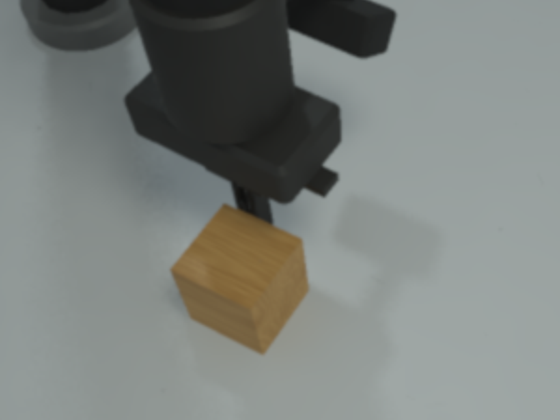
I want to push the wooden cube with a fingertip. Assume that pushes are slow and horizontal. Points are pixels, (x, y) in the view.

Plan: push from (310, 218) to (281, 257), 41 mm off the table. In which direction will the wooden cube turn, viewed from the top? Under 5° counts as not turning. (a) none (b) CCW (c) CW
c
